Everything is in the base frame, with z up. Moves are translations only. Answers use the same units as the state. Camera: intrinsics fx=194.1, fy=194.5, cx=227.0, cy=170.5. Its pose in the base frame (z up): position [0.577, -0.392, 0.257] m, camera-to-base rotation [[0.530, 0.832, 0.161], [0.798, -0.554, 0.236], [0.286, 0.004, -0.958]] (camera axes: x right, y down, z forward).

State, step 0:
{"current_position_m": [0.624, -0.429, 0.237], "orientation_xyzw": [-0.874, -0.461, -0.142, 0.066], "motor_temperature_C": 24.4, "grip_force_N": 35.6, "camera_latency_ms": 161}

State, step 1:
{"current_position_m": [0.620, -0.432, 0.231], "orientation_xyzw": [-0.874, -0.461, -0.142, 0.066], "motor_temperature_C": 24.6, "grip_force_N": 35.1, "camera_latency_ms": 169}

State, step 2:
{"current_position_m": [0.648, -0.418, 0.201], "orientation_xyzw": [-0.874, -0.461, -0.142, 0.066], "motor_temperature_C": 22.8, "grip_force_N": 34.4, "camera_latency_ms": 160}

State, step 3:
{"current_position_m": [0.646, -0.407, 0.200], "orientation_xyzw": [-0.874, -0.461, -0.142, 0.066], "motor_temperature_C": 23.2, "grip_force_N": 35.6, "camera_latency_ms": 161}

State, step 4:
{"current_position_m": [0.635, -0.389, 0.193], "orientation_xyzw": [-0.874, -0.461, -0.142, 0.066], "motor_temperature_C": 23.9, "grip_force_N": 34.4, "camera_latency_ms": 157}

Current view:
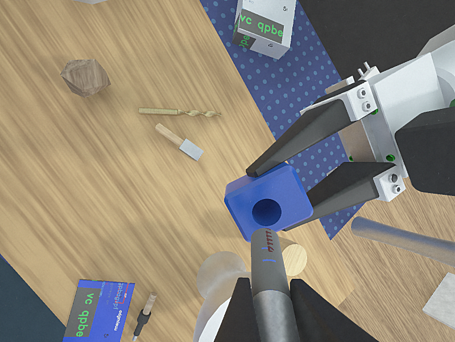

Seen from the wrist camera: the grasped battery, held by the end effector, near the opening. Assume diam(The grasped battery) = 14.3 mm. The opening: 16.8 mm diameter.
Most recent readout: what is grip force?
34.4 N
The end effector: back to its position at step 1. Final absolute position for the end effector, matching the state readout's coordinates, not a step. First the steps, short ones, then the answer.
Now at [0.635, -0.389, 0.193]
Move by [-0.015, -0.043, 0.038]
x: 0.635 - 0.015 = 0.620
y: -0.389 - 0.043 = -0.432
z: 0.193 + 0.038 = 0.231
=> [0.620, -0.432, 0.231]
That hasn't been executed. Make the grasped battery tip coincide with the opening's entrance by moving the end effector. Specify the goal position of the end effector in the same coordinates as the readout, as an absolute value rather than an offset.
[0.629, -0.378, 0.184]
